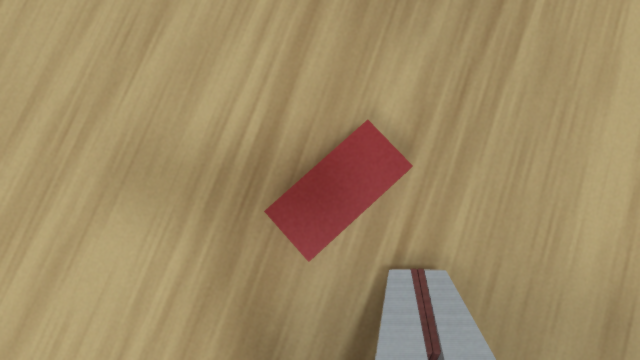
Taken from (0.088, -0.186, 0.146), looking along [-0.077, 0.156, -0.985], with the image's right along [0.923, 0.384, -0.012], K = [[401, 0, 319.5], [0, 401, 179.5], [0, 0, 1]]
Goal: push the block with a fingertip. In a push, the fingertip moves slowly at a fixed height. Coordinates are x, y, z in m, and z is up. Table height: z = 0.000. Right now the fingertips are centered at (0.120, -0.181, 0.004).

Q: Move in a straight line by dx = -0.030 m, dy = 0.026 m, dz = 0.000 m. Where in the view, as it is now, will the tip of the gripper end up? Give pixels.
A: (362, 174)

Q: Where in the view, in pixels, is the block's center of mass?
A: (338, 191)

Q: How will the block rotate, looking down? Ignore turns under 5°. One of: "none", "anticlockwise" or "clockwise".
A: anticlockwise

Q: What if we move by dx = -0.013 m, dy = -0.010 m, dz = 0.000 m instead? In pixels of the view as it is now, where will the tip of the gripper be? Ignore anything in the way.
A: (368, 287)

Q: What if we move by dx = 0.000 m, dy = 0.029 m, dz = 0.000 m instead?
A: (443, 197)
